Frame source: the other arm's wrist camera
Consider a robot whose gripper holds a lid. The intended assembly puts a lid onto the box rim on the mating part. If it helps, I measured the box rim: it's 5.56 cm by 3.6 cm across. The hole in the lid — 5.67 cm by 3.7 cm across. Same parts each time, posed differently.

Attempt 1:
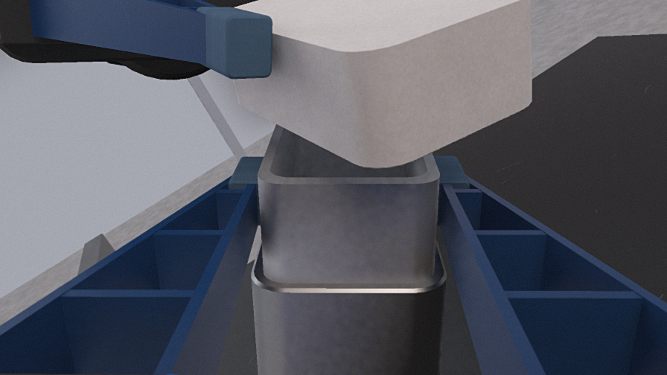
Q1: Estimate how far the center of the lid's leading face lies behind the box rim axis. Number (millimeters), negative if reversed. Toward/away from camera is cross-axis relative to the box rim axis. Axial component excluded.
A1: -8

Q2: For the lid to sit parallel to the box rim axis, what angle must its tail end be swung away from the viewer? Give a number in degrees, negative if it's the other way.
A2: 6

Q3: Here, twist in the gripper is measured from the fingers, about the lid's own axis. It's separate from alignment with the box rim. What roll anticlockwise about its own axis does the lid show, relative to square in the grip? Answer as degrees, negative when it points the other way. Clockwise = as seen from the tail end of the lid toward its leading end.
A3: 3

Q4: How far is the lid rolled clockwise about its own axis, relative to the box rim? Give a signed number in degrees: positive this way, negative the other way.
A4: -34

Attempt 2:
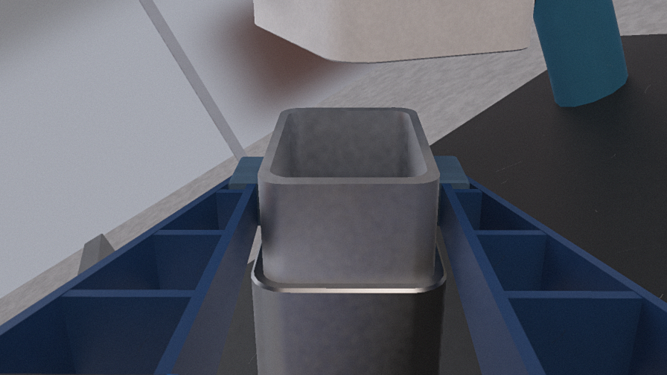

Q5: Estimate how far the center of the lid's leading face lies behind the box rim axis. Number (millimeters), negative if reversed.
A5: -3

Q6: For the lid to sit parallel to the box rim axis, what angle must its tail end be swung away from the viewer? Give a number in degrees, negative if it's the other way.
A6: 0

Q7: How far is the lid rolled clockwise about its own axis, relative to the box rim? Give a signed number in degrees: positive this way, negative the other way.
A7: -23

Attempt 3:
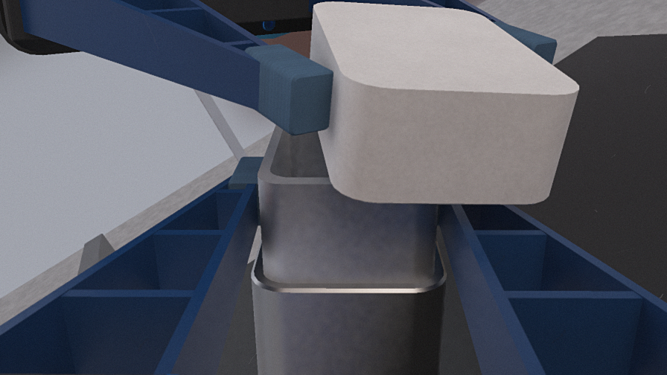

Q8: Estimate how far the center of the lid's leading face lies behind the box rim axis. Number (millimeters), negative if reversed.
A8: -11

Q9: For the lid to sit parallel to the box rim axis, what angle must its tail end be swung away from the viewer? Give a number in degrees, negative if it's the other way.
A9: 6

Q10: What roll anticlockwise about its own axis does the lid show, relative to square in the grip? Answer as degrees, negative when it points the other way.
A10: -28

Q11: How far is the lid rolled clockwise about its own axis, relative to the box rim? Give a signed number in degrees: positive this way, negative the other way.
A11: -9
